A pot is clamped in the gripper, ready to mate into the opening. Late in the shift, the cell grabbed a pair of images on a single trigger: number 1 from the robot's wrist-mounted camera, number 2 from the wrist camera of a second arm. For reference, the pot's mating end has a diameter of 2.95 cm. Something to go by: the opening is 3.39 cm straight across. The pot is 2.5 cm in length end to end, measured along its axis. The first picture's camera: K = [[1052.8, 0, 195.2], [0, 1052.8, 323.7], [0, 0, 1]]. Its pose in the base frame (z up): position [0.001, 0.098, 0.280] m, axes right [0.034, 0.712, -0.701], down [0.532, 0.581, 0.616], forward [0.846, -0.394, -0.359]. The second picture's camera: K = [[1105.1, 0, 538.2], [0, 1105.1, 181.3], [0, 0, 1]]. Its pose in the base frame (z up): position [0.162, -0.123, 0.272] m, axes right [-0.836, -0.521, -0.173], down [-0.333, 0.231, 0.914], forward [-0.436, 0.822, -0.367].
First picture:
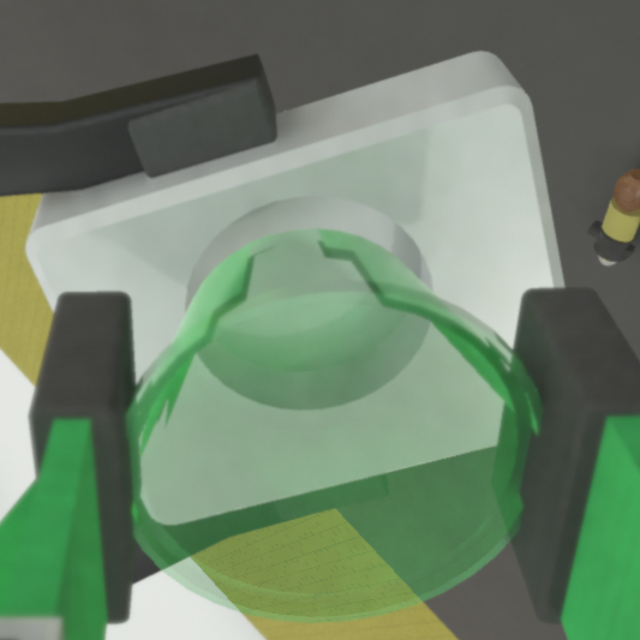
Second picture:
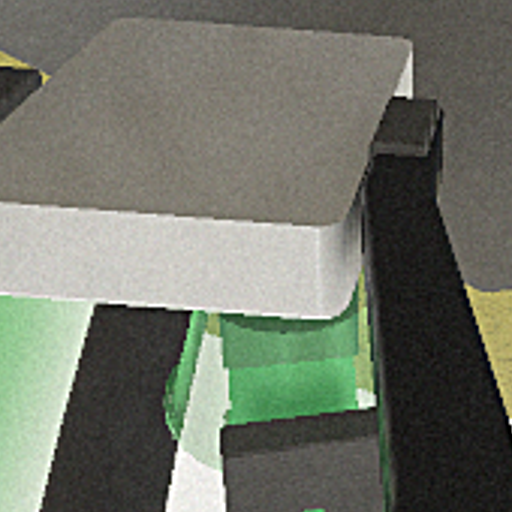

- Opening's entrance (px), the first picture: (308, 309)
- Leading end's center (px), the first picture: (306, 336)
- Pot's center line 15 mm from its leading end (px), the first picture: (319, 413)
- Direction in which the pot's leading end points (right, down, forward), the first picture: [-0.01, -0.55, 0.84]
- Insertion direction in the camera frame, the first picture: [0.01, -0.52, 0.85]
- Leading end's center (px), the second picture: (290, 280)
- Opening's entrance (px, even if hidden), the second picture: (249, 195)
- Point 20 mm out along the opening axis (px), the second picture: (256, 296)
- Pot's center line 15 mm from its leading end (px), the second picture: (291, 350)
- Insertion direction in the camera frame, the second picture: [0.06, -0.88, -0.48]
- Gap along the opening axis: 16.2 mm
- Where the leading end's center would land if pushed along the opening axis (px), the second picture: (286, 198)
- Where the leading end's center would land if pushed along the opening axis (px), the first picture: (297, 273)

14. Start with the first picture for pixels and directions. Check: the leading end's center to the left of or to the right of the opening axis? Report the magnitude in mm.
0.8 mm left

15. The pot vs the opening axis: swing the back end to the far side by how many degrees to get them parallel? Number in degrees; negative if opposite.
-2

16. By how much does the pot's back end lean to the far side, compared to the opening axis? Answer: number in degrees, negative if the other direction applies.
2

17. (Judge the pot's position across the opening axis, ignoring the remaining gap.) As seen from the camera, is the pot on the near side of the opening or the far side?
near

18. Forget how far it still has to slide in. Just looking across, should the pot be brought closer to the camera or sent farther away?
farther away

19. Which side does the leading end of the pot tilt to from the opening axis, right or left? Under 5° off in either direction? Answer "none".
none

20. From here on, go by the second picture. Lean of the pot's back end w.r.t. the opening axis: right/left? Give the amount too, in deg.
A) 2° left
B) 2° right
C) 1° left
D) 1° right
A

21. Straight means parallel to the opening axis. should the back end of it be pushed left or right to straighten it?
right

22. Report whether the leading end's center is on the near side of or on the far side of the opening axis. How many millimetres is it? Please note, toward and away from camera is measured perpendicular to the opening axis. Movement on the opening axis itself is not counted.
1.6 mm to the near side
